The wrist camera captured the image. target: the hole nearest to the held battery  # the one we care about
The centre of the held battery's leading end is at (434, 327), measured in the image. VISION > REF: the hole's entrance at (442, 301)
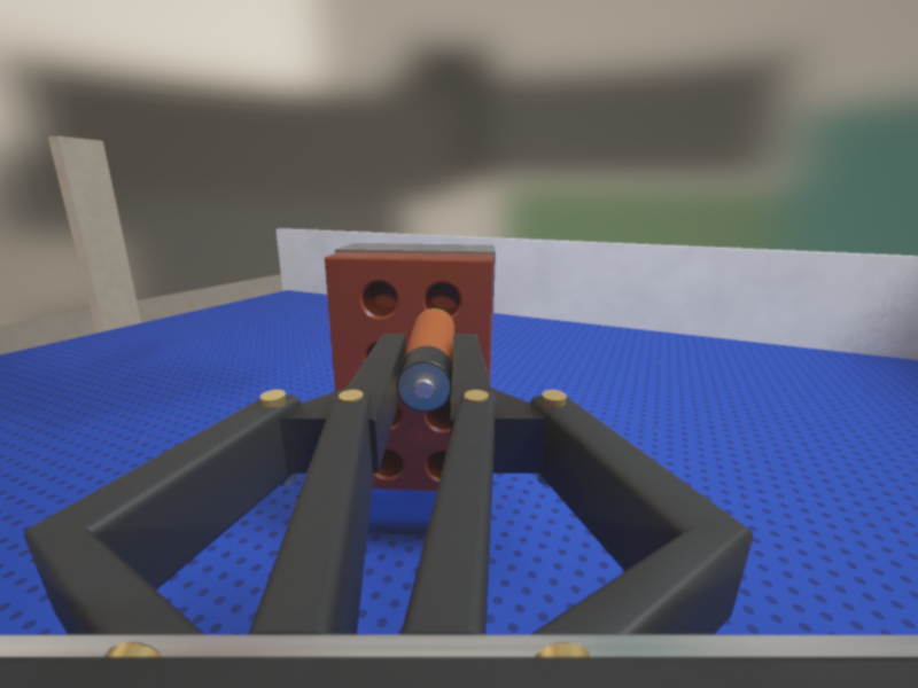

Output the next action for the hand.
Swing the held battery's tail end 3° left, pivoting on its tip. Shift the held battery 2.3 mm up in the image. Then slide it straight in.
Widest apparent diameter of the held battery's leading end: 40 px
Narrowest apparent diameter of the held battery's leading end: 38 px
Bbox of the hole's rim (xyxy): [424, 283, 460, 318]
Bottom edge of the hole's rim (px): (442, 318)
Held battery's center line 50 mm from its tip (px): (424, 387)
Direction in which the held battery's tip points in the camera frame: [0.00, -0.34, 0.94]
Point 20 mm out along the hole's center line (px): (438, 312)
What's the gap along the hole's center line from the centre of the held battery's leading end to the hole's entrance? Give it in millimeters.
Unclear from nearly end-on: probably 28 to 48 mm. A look from the side would settle it.
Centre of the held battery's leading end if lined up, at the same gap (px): (434, 321)
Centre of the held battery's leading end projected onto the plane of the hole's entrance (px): (442, 306)
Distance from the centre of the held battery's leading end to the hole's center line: 2.3 mm
